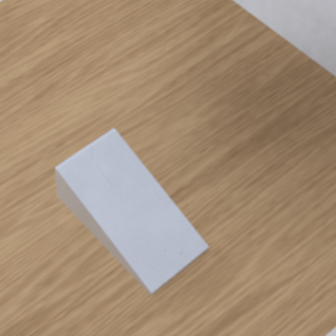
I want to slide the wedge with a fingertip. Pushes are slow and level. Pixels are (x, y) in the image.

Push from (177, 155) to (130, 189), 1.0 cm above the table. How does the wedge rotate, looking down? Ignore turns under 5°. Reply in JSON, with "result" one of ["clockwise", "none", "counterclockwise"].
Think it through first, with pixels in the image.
In the image, it goes mostly left.
The center of mass is at (118, 199).
The push's line passes through the center of mass.
Pushing left, through the center of mass, slides it with almost no turn.
Answer: {"result": "none"}
